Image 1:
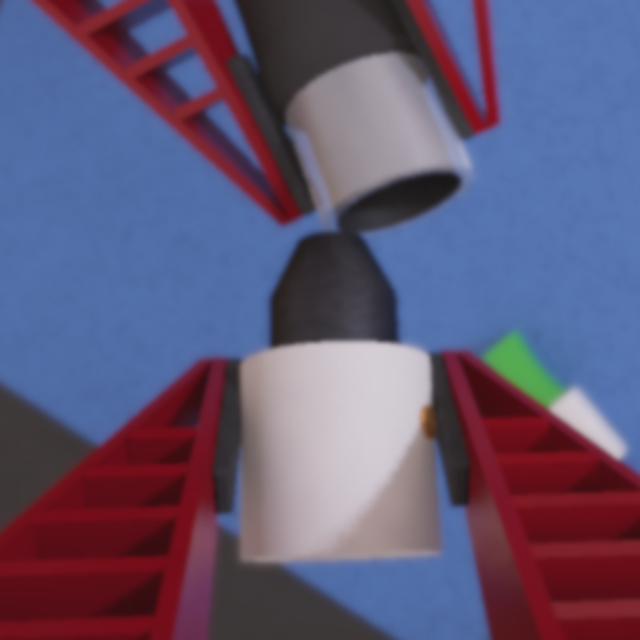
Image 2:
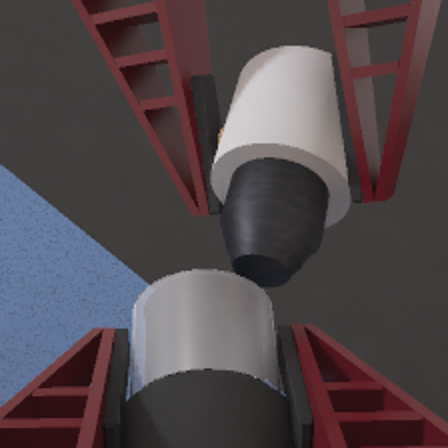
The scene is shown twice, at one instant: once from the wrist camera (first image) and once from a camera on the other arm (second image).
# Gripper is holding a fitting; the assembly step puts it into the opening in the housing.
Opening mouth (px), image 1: (399, 203)
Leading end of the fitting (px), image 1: (331, 241)
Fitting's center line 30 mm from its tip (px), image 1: (339, 492)
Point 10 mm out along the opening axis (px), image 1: (426, 274)
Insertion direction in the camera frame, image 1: [-0.31, -0.88, 0.37]
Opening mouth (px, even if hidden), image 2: (202, 311)
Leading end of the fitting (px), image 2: (260, 271)
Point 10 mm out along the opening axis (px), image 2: (201, 259)
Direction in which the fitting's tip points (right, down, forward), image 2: [-0.24, 0.75, -0.62]
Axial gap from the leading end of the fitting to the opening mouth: 0.0027 m
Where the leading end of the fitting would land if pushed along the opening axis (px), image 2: (262, 286)
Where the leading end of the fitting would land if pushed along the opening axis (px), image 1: (324, 222)

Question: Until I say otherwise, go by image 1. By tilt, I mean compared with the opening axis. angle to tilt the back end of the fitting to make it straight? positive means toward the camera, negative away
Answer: -3°

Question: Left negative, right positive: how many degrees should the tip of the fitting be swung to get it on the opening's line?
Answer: -16°

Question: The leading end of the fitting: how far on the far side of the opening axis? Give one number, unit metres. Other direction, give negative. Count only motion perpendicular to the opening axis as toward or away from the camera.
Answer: -0.0033

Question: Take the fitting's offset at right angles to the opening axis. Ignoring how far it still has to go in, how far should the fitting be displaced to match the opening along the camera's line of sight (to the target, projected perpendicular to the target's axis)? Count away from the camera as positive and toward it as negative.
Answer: +3.3 mm

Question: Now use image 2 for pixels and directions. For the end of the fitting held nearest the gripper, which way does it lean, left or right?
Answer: right

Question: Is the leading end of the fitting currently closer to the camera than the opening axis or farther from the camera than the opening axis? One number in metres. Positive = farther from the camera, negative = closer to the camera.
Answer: -0.0053
